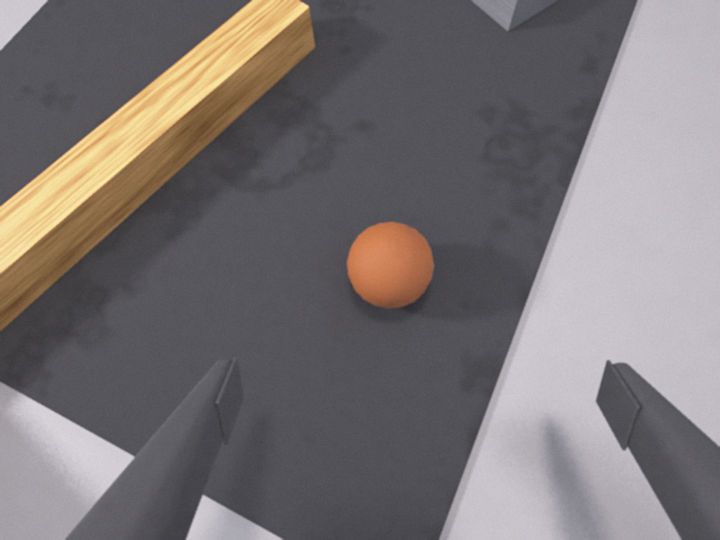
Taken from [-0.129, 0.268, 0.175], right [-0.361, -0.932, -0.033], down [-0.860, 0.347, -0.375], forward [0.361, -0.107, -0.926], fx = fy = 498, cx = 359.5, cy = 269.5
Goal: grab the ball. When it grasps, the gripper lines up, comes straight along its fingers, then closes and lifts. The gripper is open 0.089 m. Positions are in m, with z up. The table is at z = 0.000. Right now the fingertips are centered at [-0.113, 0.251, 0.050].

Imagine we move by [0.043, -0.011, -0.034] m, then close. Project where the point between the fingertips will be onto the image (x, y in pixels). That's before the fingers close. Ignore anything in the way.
[388, 266]

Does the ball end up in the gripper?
Yes.

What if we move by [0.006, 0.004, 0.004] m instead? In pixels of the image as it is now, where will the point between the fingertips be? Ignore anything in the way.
[396, 359]

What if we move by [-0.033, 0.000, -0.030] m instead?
[458, 508]

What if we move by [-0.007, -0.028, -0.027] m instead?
[507, 383]

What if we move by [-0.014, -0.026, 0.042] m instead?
[615, 358]

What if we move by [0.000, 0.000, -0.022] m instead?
[413, 391]

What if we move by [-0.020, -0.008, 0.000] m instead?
[482, 446]

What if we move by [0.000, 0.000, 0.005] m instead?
[419, 374]

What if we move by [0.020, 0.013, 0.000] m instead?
[342, 326]
